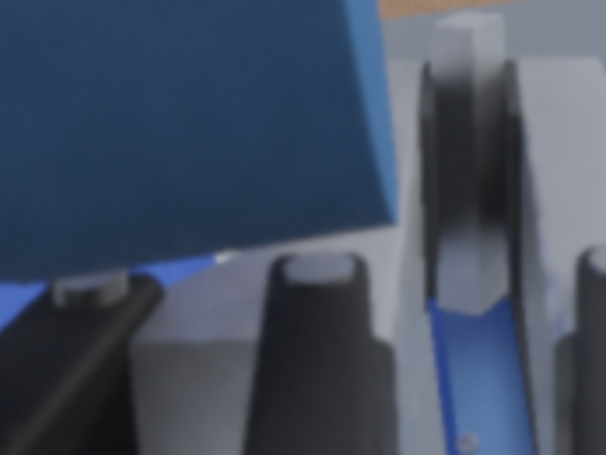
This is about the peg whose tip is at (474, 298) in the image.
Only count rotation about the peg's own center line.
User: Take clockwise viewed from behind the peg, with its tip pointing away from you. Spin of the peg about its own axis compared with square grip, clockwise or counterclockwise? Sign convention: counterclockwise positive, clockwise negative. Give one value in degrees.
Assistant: -28
